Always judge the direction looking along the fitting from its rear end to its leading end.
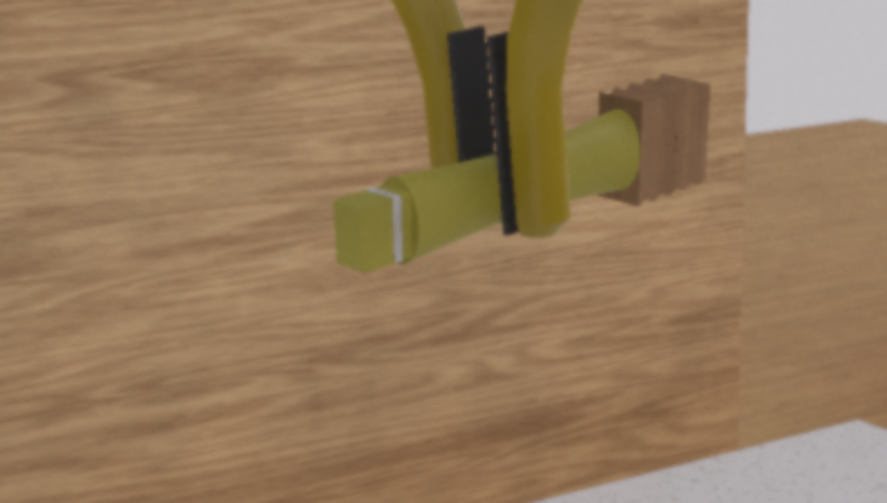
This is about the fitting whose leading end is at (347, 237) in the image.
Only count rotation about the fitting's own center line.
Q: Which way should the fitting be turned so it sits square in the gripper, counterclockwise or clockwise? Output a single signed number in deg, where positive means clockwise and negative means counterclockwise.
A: 6
